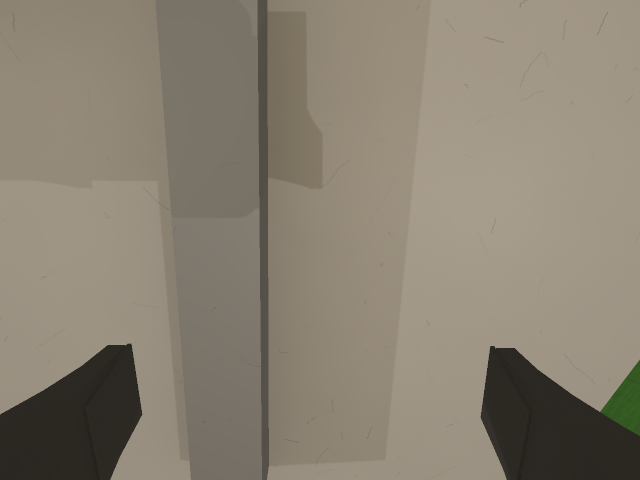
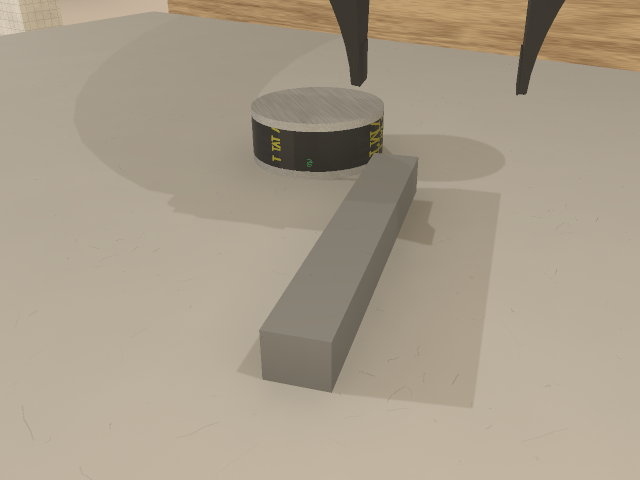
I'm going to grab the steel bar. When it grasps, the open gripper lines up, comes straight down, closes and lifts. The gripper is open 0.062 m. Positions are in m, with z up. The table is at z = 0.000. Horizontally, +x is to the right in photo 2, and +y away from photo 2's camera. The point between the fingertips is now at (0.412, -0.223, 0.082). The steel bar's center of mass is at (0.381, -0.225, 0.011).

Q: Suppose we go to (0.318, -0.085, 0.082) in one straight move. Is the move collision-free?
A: Yes.
